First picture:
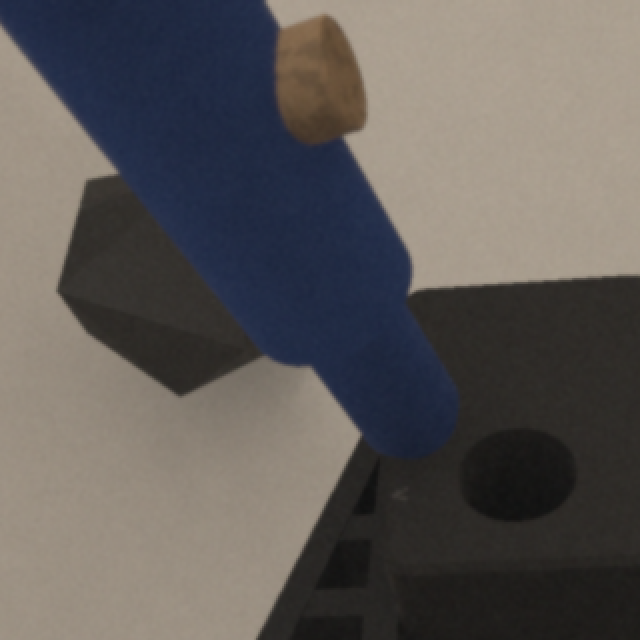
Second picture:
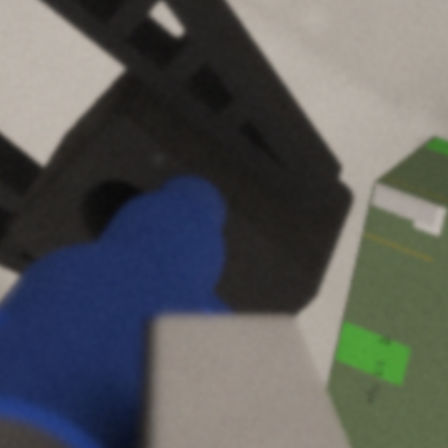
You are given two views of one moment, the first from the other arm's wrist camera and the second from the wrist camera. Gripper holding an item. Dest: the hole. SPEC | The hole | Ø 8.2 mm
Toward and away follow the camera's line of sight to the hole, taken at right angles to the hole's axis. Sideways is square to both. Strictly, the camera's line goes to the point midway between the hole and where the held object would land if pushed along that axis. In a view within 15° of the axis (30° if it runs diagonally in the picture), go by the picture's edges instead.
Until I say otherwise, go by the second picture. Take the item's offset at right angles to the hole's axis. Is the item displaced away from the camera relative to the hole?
No

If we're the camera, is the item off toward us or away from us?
toward us

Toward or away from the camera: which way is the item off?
Toward the camera

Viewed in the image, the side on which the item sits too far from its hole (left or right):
Right

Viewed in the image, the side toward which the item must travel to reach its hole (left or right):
Left

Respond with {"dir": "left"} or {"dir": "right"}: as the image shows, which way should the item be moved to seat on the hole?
{"dir": "left"}

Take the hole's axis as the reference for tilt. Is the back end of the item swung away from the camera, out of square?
No

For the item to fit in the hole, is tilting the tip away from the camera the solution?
No
